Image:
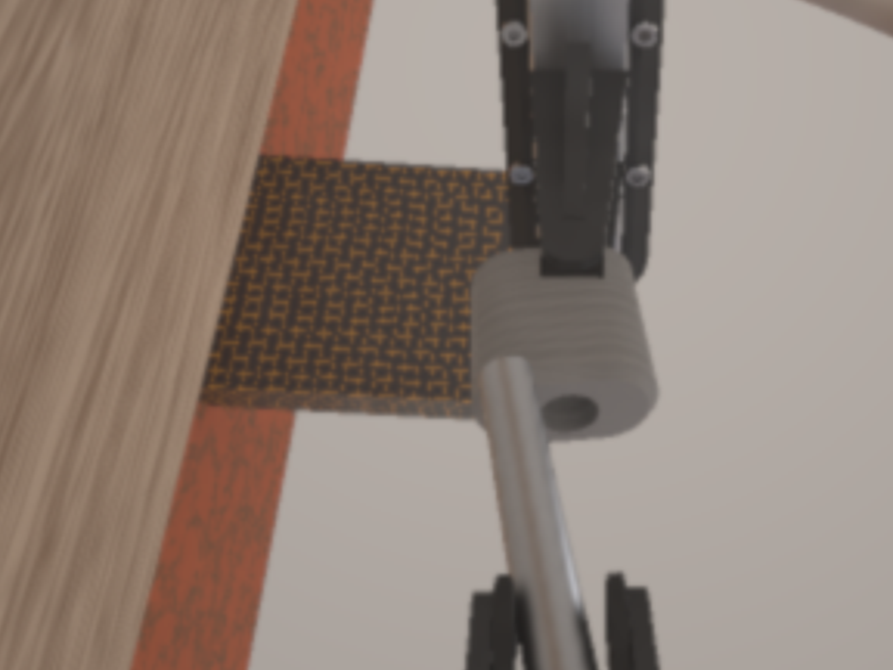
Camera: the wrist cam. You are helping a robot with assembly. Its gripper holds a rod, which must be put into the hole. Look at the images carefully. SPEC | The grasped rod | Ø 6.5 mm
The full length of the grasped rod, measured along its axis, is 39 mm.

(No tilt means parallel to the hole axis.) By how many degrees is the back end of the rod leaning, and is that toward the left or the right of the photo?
7°, toward the right.
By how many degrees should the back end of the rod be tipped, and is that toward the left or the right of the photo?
7°, toward the left.
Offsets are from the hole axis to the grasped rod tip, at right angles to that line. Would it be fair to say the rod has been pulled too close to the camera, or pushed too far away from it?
pulled
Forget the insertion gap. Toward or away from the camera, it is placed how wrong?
Too much toward the camera
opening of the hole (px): (569, 413)
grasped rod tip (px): (505, 374)
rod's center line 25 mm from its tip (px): (547, 601)
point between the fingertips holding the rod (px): (560, 595)
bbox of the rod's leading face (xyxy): [478, 356, 532, 392]
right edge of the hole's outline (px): (599, 410)
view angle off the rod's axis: 53°
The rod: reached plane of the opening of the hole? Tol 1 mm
yes
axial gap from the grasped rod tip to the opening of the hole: 0.5 mm
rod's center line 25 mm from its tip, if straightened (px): (515, 609)
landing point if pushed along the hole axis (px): (505, 371)
